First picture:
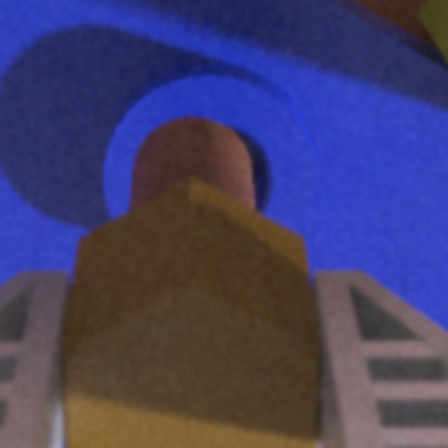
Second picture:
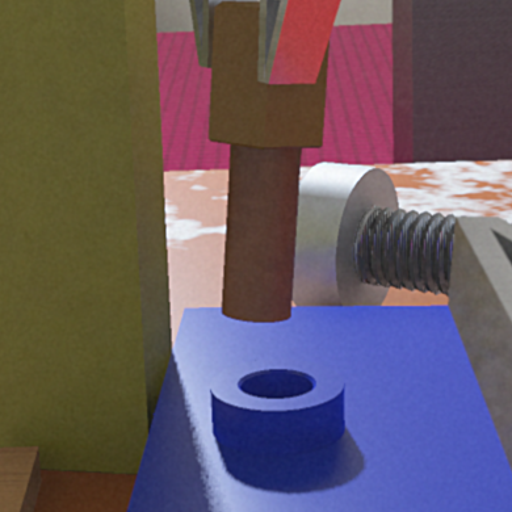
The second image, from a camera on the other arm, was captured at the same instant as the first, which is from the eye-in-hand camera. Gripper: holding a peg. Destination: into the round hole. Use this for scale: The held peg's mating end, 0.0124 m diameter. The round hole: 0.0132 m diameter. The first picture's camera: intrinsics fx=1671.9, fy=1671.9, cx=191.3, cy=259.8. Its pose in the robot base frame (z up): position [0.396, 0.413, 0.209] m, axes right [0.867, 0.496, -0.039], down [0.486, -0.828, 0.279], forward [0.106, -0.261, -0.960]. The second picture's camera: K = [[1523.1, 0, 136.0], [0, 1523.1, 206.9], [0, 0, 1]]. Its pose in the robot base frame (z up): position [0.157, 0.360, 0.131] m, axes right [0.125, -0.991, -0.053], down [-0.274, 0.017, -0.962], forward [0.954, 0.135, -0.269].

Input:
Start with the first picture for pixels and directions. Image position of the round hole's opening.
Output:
(209, 181)
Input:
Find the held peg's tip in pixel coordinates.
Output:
(191, 172)
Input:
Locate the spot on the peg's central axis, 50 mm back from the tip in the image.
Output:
(191, 398)
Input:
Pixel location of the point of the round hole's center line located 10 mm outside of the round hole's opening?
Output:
(206, 203)
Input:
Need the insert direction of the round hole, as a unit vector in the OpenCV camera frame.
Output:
[0.04, -0.28, 0.96]
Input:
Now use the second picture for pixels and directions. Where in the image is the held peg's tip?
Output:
(256, 313)
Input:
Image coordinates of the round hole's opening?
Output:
(276, 383)
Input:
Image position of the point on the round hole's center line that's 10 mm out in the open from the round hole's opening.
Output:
(275, 331)
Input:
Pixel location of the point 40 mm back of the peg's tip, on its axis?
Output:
(269, 87)
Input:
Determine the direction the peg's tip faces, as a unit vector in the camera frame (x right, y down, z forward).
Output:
[-0.04, 0.98, 0.19]
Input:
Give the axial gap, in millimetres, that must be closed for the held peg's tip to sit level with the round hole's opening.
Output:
15 mm
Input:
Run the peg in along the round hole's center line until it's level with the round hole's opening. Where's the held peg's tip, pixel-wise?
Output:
(258, 391)
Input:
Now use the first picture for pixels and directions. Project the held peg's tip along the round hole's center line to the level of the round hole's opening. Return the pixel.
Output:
(197, 143)
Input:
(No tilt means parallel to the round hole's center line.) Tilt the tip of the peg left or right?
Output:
Right
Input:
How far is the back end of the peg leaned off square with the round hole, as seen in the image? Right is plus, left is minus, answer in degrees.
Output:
2°
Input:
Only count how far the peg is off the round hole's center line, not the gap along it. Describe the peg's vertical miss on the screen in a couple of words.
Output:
Too far up
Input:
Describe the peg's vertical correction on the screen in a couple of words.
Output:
Move it down
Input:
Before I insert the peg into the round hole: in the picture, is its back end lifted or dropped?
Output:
Dropped
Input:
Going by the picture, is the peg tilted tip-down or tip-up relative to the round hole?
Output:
tip-up
